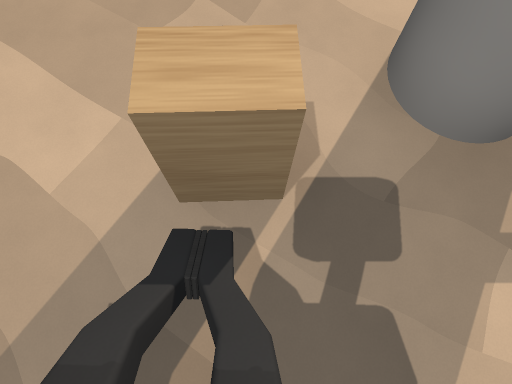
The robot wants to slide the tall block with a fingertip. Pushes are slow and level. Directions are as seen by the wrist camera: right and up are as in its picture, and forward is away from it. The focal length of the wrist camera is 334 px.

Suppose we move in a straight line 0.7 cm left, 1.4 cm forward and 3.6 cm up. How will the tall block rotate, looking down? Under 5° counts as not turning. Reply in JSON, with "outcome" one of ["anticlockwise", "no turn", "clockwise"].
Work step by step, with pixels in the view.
The push goes from (202, 239) to (191, 152).
In the view, it goes mostly up.
The center of mass is at (226, 131). Projected to the push's height, it's at (227, 147).
The push's line passes left of the center of mass.
Pushing up, left of the center of mass, turns it clockwise.
Answer: {"outcome": "clockwise"}

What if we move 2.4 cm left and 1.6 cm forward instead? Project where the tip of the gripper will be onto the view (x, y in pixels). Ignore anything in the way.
(153, 234)
